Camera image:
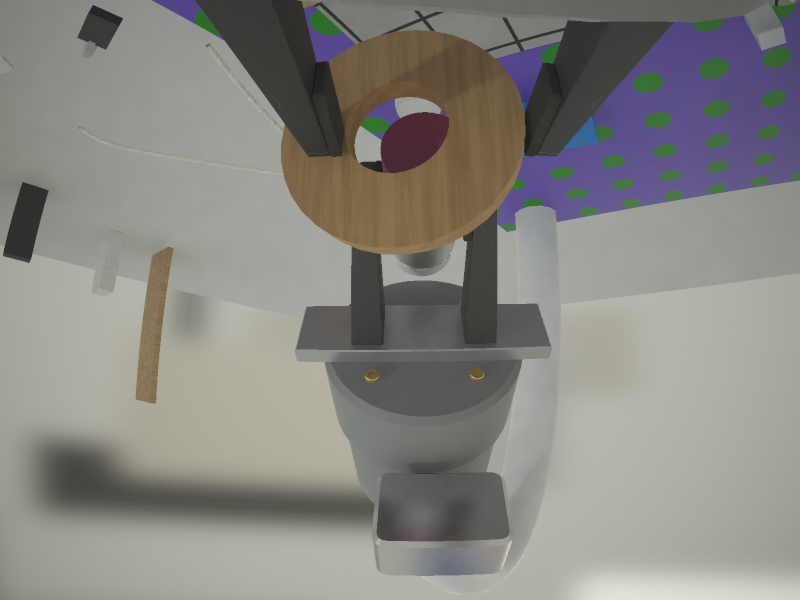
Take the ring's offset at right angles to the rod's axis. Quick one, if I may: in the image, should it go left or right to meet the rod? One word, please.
right

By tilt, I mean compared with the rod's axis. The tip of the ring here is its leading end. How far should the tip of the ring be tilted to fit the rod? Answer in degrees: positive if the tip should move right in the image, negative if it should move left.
-12°

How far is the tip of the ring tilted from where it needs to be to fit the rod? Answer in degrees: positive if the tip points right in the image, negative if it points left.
+12°

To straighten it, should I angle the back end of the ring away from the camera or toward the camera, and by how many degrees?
Away from the camera, 5 degrees

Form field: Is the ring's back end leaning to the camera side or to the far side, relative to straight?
The back end leans 5° to the camera side.

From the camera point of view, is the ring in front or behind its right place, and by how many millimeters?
In front, 1.3 mm

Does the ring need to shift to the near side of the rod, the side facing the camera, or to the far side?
far

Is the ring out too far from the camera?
No
